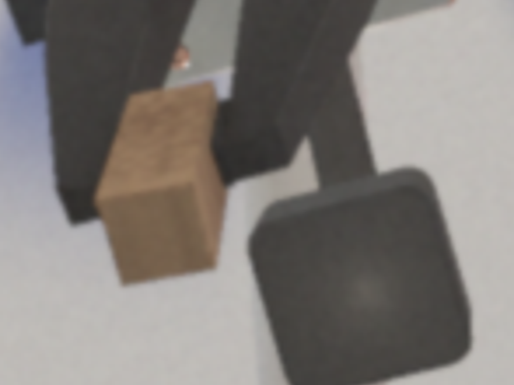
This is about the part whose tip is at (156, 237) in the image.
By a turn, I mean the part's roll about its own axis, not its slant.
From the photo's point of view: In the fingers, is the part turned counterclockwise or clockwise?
clockwise
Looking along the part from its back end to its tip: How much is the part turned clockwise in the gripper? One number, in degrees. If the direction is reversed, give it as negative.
-5
